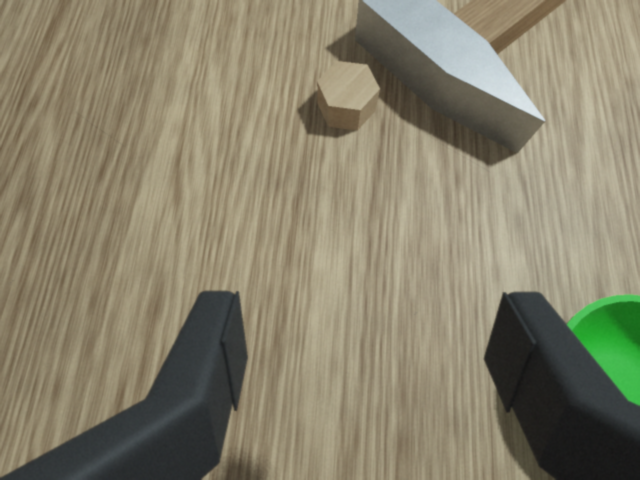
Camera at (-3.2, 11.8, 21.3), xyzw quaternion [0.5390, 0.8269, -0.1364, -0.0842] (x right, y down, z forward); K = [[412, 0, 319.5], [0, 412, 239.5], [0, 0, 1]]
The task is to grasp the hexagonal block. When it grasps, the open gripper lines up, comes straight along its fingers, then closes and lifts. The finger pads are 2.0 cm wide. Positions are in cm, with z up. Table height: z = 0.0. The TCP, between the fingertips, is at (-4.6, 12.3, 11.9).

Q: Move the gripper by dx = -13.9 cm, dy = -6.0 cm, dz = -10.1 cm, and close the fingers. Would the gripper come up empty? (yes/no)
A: no

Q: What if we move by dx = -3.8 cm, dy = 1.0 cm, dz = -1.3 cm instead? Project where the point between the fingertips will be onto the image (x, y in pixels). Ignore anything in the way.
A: (448, 219)

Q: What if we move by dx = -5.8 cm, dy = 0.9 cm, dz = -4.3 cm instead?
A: (438, 202)

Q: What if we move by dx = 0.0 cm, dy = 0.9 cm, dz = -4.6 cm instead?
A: (379, 354)

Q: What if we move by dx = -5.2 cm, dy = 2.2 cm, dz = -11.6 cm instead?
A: (421, 276)

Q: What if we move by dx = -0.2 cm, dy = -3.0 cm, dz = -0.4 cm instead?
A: (258, 270)

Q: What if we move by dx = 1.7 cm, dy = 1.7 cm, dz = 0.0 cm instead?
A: (411, 433)

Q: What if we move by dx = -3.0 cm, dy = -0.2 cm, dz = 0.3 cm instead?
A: (407, 204)
